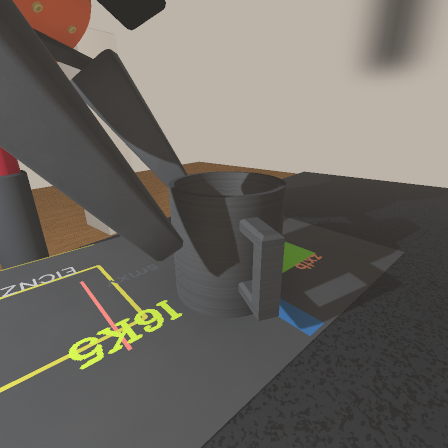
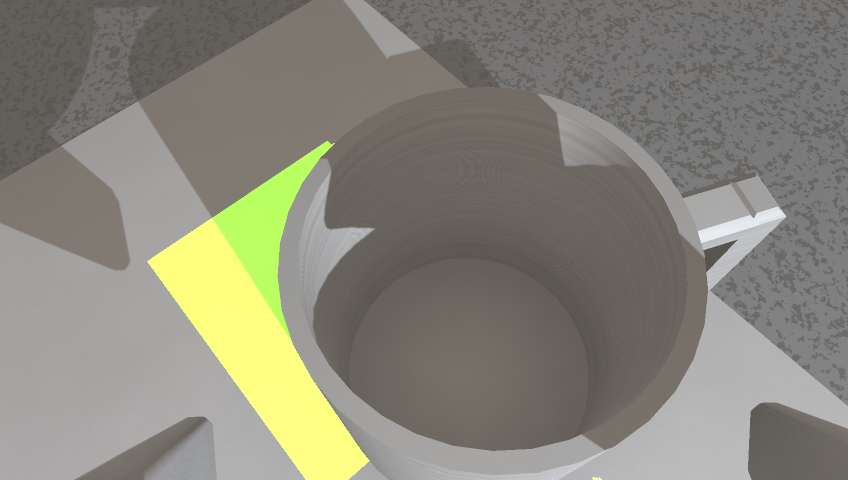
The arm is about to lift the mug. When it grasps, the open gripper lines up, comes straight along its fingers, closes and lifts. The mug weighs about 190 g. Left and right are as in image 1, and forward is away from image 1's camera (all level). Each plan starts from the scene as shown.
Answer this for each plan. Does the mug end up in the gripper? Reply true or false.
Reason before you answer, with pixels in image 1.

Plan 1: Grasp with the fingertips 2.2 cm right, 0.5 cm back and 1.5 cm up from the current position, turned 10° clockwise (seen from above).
Open fingertips: (194, 228) and (224, 182)
Their height above the table: 6.9 cm
Way in: clear.
The fingers overlap it by 1.9 cm from their tips.
Width at the pads: 7.5 cm
Once gripped, the pads press on it head-on.
Weight: about 190 g
Center of mass: (230, 247)
The pads can hold that.
Answer: true

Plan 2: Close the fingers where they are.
Open fingertips: (189, 197) and (172, 251)
Their height above the table: 5.4 cm
Way in: clear.
The fingers overlap it by 2.5 cm from their tips.
They meet a corner or a slope.
That's too steep for friction to hold.
Answer: false

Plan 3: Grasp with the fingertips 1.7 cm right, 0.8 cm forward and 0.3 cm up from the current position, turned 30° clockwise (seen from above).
Open fingertips: (161, 235) and (239, 193)
Their height above the table: 5.7 cm
Way in: clear.
The fingers overlap it by 3.1 cm from their tips.
Width at the pads: 7.2 cm
Once gripped, the pads press on it about 20° from head-on.
Weight: about 190 g
Center of mass: (230, 247)
The pads can hold that.
Answer: true
